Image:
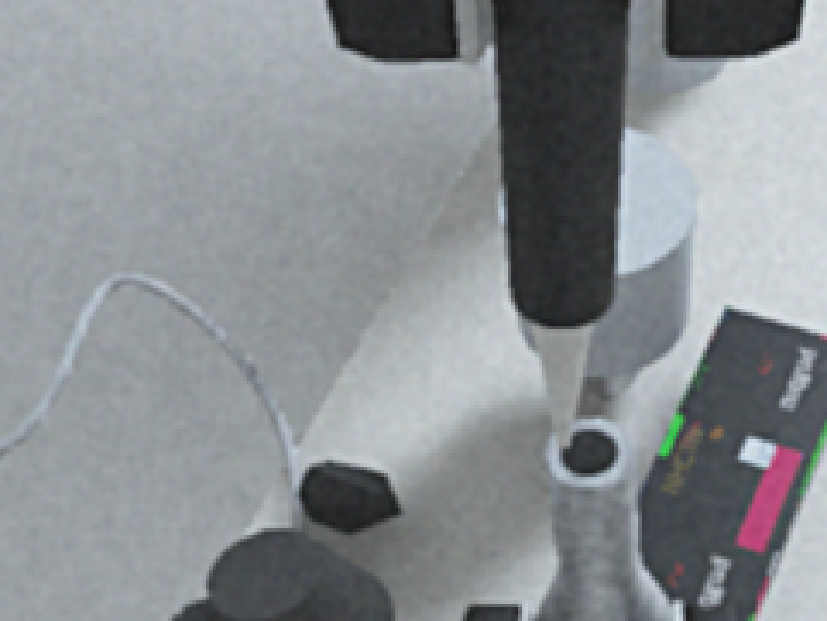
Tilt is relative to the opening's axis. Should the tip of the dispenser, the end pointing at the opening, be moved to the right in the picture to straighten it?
Yes
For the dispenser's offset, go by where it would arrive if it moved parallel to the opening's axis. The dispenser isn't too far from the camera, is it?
No, it isn't.
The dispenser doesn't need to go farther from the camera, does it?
Yes, it does.
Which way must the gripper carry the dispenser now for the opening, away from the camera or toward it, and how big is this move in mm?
Away from the camera, 3 mm.
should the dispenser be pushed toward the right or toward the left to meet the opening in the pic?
toward the right
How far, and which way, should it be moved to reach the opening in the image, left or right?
2 mm right
